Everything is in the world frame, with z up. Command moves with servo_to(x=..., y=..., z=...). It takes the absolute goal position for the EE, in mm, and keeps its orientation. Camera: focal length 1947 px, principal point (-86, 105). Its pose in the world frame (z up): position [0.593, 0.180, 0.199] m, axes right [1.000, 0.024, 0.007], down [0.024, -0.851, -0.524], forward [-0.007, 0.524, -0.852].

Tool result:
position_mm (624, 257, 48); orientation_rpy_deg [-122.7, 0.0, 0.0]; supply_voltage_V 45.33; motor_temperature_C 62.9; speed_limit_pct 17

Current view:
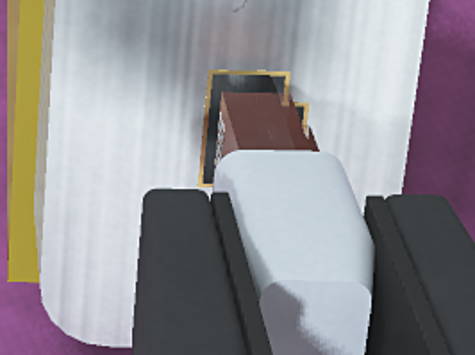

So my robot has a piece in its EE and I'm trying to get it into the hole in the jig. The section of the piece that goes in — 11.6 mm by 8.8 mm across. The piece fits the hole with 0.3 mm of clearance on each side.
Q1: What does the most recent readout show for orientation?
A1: [-122.7, 0.0, 0.0]
